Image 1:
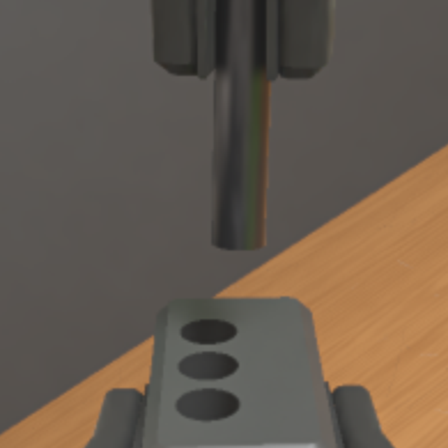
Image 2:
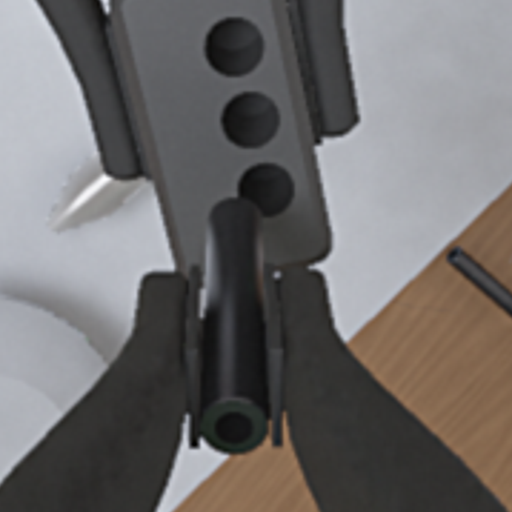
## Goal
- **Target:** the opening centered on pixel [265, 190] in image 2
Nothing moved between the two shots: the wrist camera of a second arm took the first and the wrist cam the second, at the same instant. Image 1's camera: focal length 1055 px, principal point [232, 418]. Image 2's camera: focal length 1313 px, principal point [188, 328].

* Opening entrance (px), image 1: [208, 331]

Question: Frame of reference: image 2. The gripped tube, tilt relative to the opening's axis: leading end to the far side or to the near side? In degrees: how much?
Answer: Near side, 7°

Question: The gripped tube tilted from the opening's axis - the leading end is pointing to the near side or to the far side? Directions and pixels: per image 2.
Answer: Near side
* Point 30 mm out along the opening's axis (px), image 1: [203, 147]
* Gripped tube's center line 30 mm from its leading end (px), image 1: [243, 35]

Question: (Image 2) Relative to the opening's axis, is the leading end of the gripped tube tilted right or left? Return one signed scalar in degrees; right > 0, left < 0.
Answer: 1

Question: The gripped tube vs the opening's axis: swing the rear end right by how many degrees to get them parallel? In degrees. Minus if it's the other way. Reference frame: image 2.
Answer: 1
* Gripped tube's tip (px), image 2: [235, 221]
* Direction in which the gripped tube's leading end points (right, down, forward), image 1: [-0.02, 0.91, 0.41]
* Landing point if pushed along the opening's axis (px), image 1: [239, 334]

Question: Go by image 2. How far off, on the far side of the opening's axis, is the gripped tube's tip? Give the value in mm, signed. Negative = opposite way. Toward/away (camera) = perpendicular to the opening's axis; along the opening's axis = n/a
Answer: -0.5
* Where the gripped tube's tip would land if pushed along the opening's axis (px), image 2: [234, 189]
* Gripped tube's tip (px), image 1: [238, 243]

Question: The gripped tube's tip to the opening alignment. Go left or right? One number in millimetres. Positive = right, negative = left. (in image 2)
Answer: 5.0

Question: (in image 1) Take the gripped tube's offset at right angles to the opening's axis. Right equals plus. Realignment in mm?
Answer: -4.9 mm

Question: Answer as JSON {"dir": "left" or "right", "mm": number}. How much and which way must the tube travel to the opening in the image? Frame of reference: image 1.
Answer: {"dir": "left", "mm": 4.9}
